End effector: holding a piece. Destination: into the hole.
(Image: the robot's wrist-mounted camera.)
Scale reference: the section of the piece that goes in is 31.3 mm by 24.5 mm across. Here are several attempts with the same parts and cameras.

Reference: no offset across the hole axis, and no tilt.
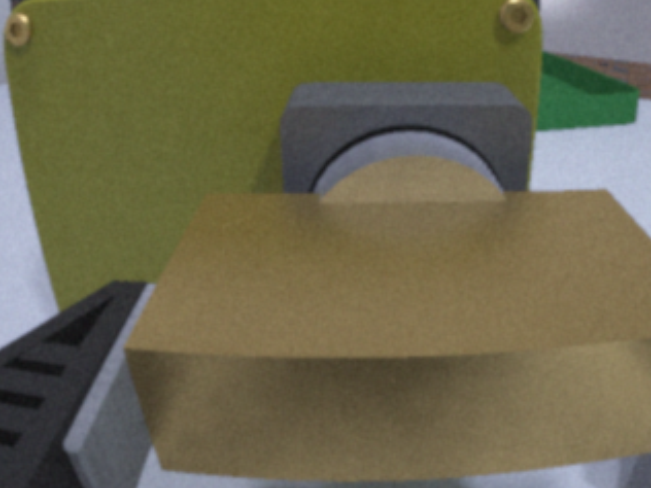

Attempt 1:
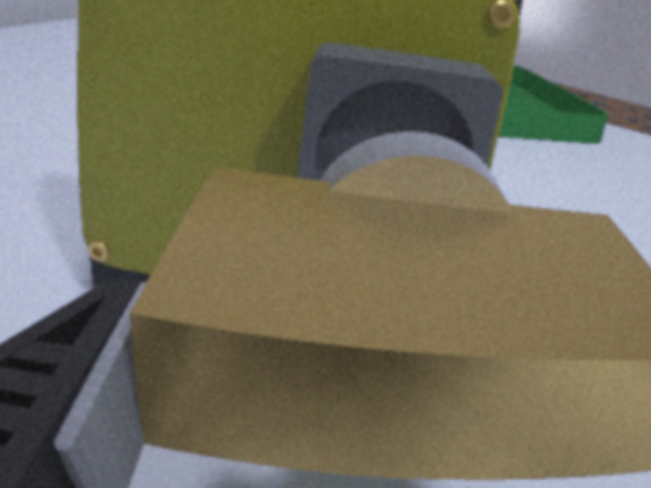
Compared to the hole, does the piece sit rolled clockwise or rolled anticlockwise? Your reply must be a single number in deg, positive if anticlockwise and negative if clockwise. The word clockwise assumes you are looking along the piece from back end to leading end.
0
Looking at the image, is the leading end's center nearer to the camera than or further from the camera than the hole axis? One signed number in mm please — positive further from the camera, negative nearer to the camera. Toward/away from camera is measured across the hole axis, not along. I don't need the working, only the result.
0.0
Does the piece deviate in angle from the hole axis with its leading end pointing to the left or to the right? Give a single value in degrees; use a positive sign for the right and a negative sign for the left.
0
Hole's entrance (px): x=395, y=158
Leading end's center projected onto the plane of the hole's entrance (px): x=395, y=159
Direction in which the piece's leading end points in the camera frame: [-0.02, -0.32, 0.95]
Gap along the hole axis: 28.2 mm

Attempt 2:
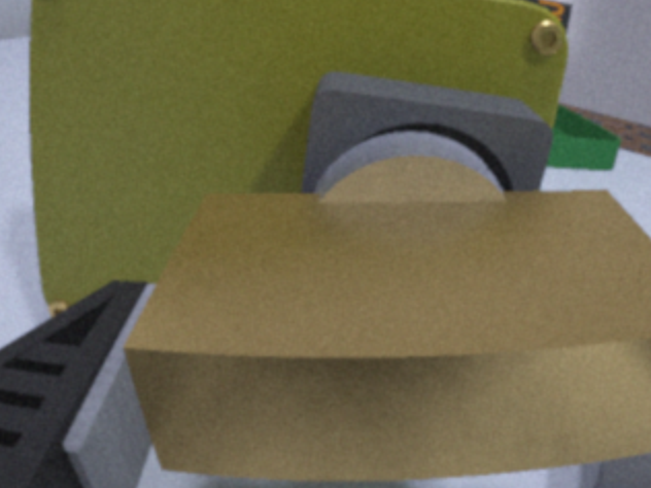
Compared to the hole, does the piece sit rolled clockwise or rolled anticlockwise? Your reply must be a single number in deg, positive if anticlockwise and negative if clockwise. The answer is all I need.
9
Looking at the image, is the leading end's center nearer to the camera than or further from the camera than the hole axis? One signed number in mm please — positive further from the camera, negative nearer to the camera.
-0.8
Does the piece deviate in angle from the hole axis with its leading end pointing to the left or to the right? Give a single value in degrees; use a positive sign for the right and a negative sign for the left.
1
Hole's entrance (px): x=418, y=219
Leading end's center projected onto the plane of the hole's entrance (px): x=405, y=217
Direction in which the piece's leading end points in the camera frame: [-0.02, -0.32, 0.95]
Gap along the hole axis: 1.9 mm

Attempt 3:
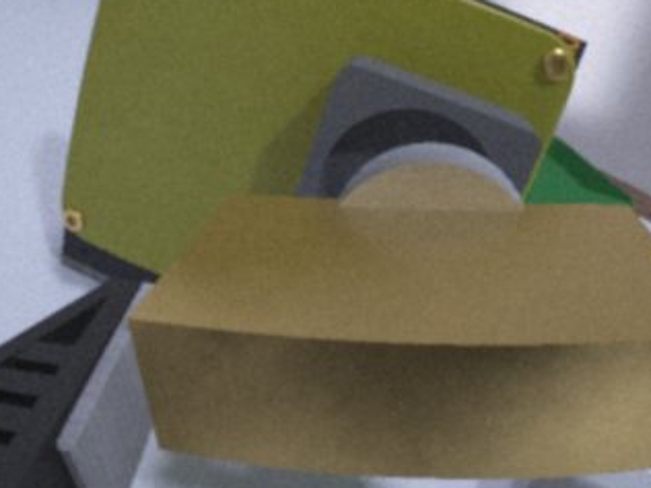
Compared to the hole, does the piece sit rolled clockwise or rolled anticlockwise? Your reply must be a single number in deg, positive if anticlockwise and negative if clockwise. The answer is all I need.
20
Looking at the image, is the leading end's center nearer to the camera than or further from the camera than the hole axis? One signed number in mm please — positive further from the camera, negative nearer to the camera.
1.4
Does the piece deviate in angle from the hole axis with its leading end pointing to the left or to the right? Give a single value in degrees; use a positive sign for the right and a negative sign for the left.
0
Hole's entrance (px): x=407, y=196
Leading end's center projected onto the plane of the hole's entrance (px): x=428, y=204
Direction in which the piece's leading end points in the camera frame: [0.09, -0.26, 0.96]
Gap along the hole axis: 13.5 mm

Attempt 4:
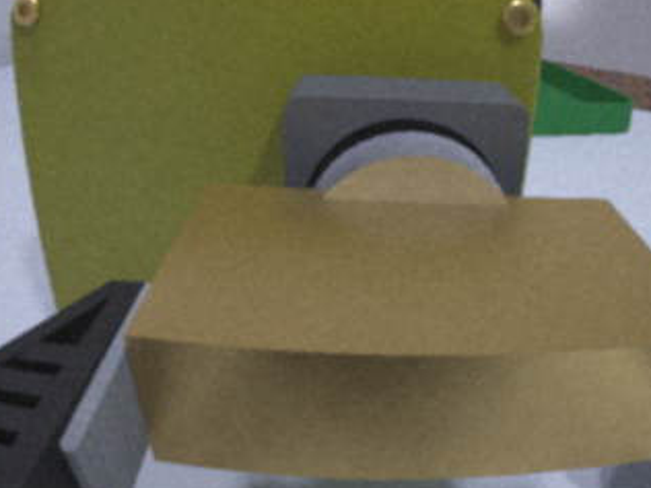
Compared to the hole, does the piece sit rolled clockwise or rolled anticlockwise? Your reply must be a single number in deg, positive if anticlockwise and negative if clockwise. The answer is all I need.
-1
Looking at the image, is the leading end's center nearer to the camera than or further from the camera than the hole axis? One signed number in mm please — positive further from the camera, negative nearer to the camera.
0.3
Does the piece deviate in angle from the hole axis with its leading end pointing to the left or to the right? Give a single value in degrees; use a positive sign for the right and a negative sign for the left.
0
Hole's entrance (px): x=402, y=214
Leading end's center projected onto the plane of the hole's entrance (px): x=404, y=215
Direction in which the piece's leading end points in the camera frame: [-0.02, -0.32, 0.95]
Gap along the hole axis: 2.5 mm

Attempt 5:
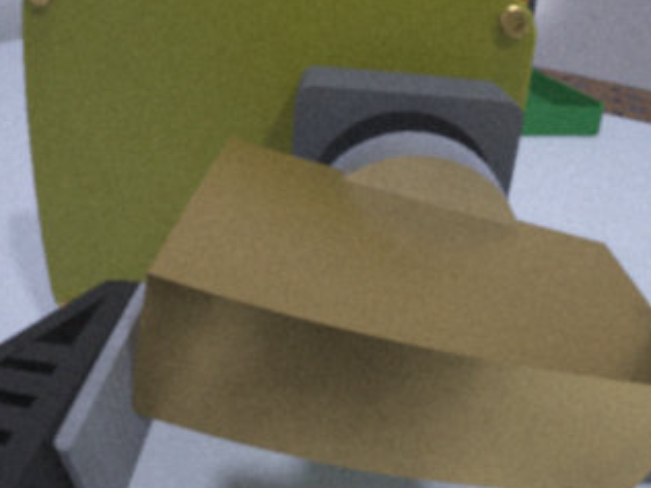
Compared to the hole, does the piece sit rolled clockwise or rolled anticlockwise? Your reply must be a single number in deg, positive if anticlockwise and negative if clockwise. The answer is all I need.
-12
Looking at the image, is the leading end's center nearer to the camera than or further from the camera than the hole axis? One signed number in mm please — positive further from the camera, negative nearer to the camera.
-0.5
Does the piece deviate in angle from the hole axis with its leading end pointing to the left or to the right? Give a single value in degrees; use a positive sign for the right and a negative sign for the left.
2
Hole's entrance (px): x=401, y=201
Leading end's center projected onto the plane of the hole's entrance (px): x=400, y=198
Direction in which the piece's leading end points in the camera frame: [-0.02, -0.32, 0.95]
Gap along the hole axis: 9.0 mm

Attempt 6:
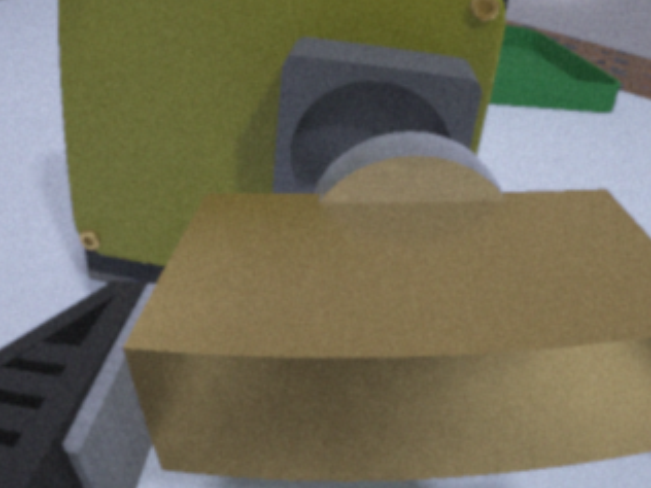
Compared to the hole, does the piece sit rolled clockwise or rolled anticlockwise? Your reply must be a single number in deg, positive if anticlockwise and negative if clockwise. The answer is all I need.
8
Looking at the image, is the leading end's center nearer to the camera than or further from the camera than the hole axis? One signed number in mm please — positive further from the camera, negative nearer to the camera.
-1.1
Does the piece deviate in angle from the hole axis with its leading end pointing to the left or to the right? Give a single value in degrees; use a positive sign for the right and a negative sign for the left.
-2
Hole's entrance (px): x=371, y=158
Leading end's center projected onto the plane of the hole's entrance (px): x=401, y=152
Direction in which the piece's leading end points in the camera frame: [-0.02, -0.32, 0.95]
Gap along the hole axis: 26.2 mm

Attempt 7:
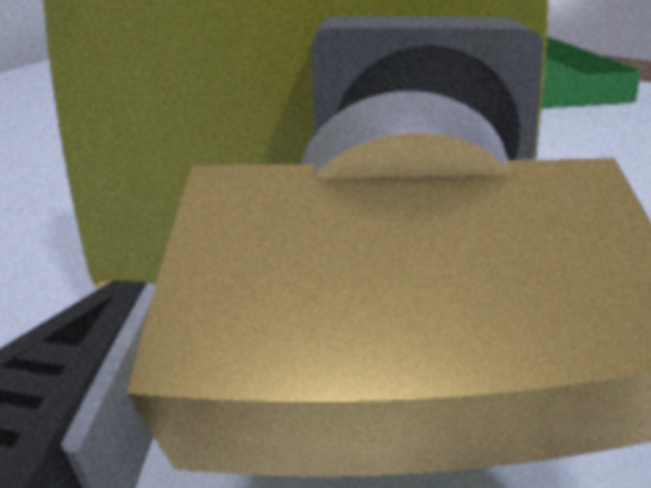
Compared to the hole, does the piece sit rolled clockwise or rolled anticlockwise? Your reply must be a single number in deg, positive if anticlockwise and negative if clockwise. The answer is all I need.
0
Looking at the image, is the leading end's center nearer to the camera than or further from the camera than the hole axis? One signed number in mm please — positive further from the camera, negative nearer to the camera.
0.4
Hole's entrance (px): x=427, y=139
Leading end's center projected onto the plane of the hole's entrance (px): x=398, y=149
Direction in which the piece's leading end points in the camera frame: [-0.04, -0.57, 0.82]
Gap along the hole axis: 11.7 mm
